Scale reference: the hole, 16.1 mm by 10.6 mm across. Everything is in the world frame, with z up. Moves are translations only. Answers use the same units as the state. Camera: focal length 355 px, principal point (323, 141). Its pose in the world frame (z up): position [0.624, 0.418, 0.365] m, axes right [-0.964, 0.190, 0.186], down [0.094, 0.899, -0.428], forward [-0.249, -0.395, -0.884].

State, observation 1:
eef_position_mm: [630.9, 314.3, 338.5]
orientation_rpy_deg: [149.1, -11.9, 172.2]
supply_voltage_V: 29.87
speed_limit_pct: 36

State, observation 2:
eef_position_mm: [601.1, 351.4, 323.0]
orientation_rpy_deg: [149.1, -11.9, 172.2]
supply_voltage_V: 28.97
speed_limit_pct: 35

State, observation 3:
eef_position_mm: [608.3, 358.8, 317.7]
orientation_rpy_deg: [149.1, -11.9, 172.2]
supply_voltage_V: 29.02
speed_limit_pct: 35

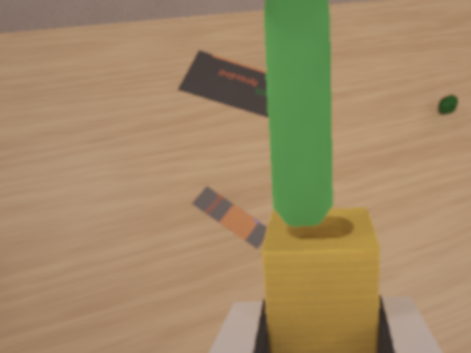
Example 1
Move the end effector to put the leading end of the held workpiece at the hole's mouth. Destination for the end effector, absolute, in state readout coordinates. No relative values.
[603.7, 359.7, 313.2]
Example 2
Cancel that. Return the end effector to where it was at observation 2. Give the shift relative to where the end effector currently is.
[-7.2, -7.4, 5.3]
